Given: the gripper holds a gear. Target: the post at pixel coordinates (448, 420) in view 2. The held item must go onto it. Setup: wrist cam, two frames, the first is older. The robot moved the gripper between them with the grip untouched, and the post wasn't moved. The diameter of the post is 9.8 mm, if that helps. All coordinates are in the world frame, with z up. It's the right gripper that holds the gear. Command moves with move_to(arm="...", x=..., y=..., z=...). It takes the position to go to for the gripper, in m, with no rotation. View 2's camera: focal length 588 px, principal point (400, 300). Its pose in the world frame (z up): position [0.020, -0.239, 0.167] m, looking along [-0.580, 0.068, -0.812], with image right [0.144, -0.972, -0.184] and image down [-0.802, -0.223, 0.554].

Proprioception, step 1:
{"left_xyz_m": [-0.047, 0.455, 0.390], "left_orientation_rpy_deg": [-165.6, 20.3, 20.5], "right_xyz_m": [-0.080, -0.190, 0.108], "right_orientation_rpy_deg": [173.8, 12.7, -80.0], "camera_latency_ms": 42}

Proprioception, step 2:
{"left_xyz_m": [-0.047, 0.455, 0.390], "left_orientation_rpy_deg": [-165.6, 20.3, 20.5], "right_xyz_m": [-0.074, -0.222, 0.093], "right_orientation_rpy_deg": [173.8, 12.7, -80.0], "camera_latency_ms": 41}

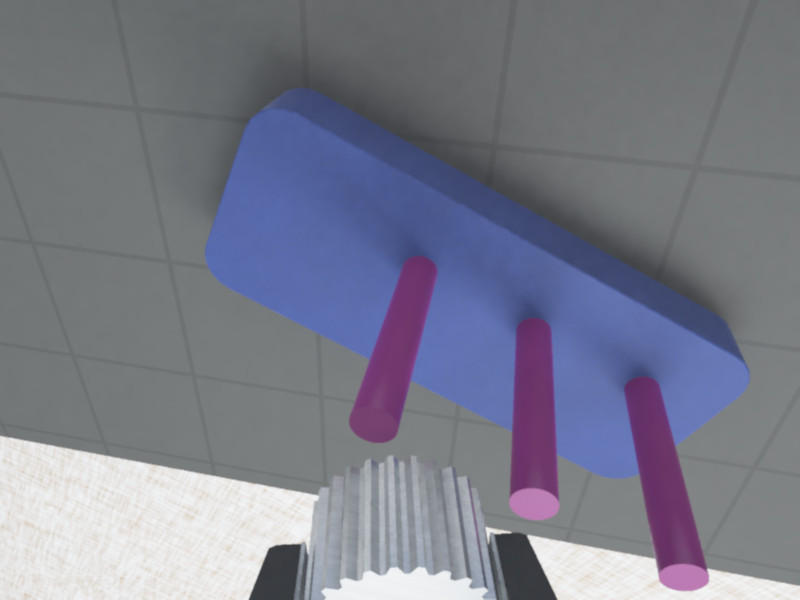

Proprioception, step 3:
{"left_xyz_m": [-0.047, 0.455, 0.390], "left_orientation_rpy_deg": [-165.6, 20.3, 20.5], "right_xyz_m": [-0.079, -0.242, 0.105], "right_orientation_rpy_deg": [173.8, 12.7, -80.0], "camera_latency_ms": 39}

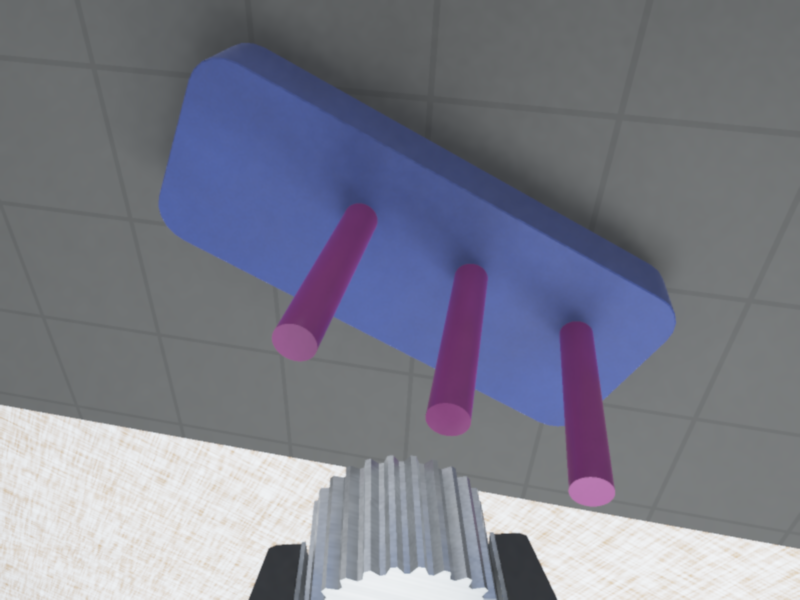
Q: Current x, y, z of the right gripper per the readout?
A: [-0.079, -0.242, 0.105]

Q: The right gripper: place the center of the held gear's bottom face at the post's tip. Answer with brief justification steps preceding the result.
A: Now at [-0.079, -0.242, 0.105]
Move by [0.009, -0.006, -0.019]
x: -0.079 + 0.009 = -0.070
y: -0.242 - 0.006 = -0.248
z: 0.105 - 0.019 = 0.086
Final answer: move_to(arm="right", x=-0.070, y=-0.248, z=0.086)

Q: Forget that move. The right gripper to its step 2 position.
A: move_to(arm="right", x=-0.074, y=-0.222, z=0.093)
